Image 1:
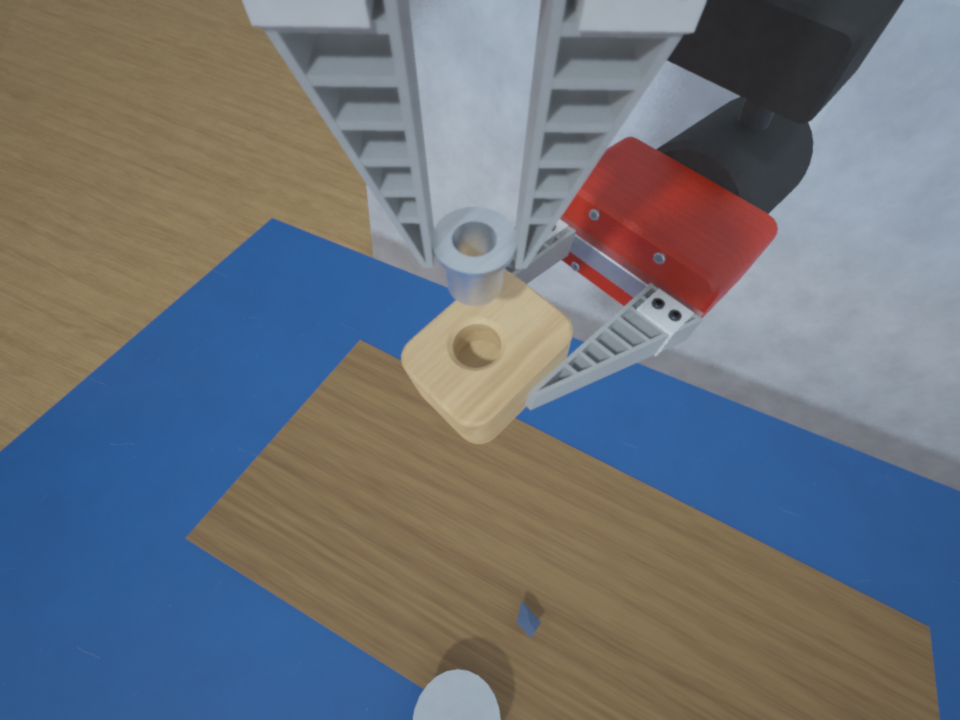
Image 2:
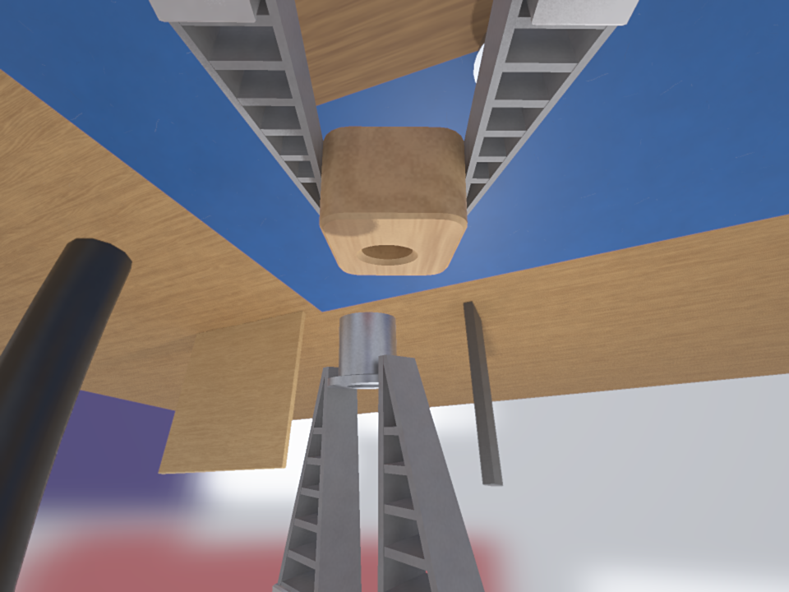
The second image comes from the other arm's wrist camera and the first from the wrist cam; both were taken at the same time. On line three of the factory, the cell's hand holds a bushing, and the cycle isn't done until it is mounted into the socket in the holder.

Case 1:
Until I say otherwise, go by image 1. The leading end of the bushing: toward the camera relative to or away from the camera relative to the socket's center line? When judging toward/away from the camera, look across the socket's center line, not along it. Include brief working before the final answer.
Image 1: leading end at (474, 282), socket at (476, 343)
Image 2: leading end at (367, 319), socket at (387, 256)
Let g be the gap along the axis, d the offset away from image 1's camera, and s the offset to the right in image 1
s ≈ 3.0 mm
In image 1 it looks 17.9 mm out along the axis: 0.44 g + 0.9 d - 0.02 s = 17.9
In image 2 it looks 18.8 mm out along the axis: 0.94 g - 0.19 d - 0.27 s = 18.8
Solving: g = 22.7 mm, d = 8.9 mm
So: Away
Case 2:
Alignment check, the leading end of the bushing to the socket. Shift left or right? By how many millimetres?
3.0 mm left
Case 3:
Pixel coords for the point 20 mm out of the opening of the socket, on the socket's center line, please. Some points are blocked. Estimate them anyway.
(470, 314)
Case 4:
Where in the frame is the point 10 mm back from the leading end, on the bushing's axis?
(474, 261)
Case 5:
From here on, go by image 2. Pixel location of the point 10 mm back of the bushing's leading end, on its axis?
(367, 353)
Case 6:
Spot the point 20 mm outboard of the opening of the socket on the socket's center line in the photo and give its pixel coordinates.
(386, 315)
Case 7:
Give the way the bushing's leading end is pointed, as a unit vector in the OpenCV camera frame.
[-0.03, -0.95, 0.30]
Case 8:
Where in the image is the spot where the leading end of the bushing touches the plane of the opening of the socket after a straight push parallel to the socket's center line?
(368, 247)
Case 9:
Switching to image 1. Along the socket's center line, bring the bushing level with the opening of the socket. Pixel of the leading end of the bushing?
(480, 319)
